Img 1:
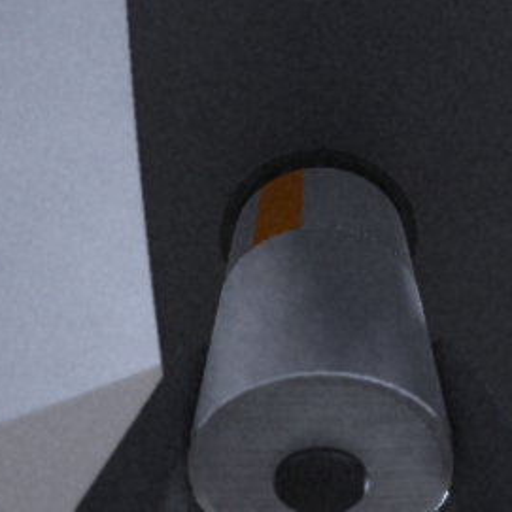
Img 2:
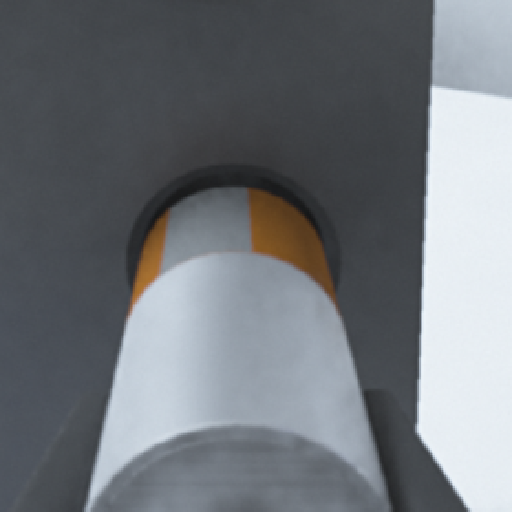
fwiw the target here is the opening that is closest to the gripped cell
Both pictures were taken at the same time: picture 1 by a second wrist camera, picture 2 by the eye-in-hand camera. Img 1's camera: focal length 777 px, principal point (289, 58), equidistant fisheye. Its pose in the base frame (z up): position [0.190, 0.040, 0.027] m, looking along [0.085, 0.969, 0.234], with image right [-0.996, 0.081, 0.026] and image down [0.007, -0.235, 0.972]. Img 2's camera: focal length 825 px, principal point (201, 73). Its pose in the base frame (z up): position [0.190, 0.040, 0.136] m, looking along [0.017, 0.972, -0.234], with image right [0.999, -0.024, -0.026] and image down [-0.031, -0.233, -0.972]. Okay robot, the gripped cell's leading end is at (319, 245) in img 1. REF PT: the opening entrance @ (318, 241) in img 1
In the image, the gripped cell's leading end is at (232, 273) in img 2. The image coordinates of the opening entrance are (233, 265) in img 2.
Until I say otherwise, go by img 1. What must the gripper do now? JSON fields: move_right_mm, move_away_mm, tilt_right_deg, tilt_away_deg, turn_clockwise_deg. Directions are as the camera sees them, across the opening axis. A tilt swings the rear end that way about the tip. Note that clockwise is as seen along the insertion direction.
{"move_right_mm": -0.1, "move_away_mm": 0.3, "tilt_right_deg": 0, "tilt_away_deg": 0, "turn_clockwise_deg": 0}
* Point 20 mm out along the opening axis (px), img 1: (319, 310)
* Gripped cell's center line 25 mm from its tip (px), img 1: (320, 337)
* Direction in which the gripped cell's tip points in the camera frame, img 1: [0.03, -0.23, 0.97]
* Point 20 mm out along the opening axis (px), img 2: (234, 343)
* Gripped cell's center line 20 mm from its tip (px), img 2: (234, 354)
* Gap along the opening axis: 1.9 mm
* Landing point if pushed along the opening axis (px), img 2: (232, 266)
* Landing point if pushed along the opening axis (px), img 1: (319, 240)
